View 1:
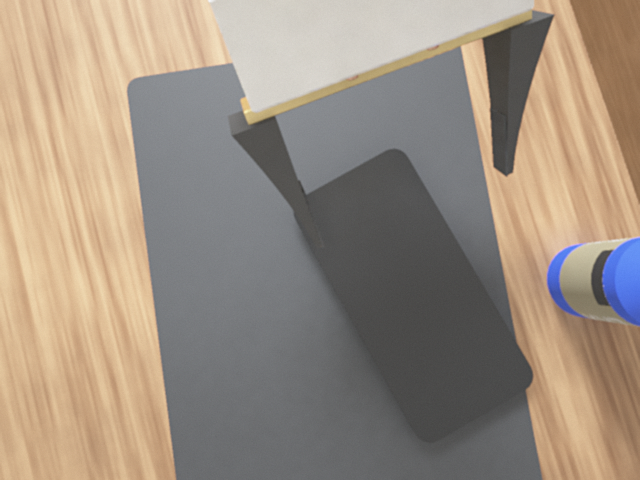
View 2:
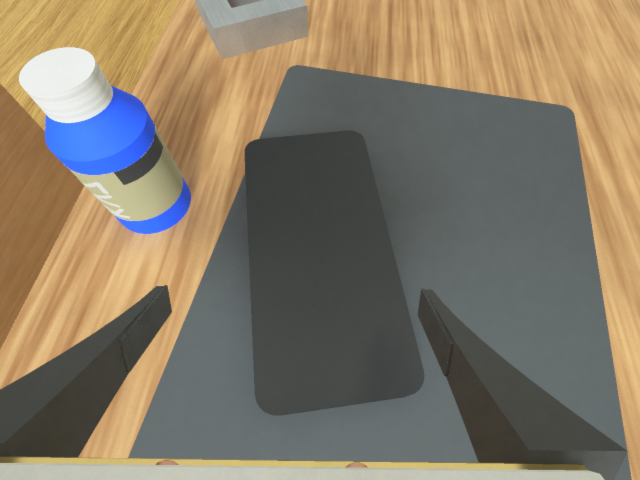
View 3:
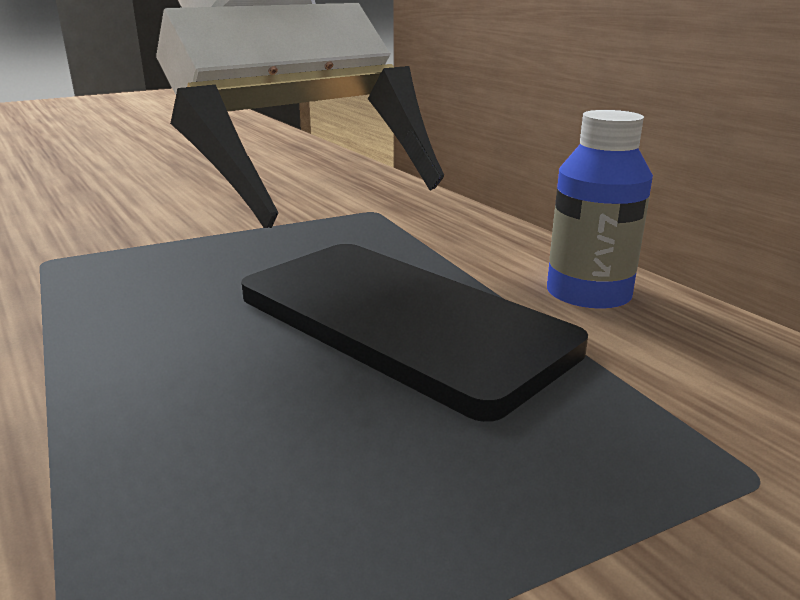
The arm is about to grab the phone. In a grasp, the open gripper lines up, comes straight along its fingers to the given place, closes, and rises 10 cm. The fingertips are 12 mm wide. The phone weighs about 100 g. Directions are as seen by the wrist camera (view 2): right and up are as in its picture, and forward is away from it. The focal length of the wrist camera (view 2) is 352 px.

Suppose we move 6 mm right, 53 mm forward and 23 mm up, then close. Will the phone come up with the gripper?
Yes
